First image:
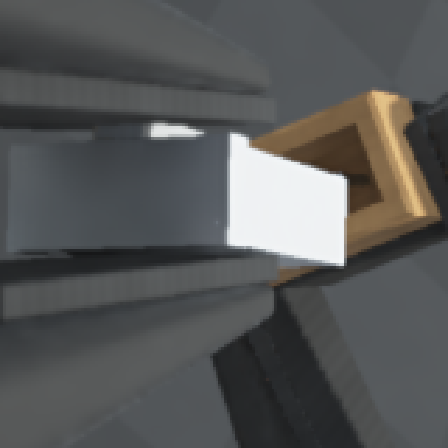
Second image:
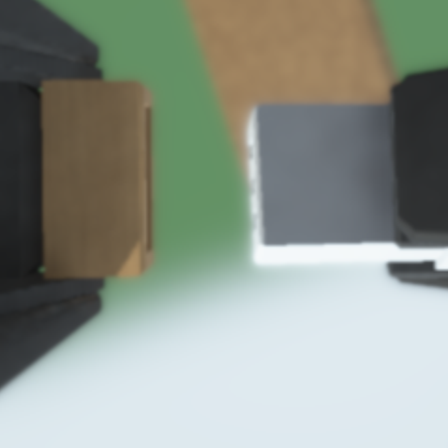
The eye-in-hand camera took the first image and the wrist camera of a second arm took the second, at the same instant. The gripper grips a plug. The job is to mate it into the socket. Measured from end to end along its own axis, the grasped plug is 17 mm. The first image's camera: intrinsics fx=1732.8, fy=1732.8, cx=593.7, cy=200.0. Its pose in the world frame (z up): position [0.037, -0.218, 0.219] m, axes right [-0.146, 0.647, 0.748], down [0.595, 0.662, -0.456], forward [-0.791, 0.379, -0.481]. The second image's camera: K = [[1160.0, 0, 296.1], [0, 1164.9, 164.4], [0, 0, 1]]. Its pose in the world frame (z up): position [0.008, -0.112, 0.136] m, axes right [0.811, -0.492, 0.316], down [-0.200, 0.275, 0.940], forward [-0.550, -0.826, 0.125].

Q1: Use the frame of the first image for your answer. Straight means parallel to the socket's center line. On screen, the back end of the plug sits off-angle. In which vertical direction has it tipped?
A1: Up
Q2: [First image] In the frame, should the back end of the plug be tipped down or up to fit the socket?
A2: down
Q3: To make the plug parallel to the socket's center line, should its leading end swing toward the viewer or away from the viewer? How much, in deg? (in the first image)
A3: away, 2.6 degrees
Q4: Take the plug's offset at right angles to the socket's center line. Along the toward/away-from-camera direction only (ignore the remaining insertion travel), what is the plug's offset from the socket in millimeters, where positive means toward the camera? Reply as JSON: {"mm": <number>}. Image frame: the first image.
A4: {"mm": 1.6}
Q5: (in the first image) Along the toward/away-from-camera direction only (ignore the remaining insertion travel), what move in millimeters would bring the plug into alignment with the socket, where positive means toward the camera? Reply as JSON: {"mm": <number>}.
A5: {"mm": -1.6}
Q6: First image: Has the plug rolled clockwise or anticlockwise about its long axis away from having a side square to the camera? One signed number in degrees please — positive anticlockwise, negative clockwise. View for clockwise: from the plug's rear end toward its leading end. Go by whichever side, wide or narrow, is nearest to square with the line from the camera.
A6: 13.5
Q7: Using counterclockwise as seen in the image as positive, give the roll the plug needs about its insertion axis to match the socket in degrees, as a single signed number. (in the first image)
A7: 18.9
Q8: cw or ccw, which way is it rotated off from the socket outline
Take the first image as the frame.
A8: cw
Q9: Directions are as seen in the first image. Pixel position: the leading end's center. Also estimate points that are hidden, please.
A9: (260, 225)
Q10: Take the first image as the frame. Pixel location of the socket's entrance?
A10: (291, 193)
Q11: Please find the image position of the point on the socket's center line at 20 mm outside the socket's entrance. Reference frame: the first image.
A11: (156, 186)
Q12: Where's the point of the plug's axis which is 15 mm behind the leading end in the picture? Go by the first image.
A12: (140, 198)
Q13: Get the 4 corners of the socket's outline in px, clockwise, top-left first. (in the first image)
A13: (201, 186), (355, 122), (383, 200), (227, 263)
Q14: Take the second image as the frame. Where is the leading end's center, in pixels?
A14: (253, 184)
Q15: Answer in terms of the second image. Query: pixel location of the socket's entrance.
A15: (149, 178)
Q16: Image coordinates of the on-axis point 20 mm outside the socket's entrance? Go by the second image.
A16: (386, 175)
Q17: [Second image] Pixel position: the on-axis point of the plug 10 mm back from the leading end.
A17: (372, 182)
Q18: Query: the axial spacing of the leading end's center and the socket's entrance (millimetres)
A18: 8.7 mm
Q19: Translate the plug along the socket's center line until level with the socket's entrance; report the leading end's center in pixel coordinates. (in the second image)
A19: (146, 186)
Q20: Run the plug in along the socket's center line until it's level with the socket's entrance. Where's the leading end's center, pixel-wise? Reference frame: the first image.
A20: (312, 225)
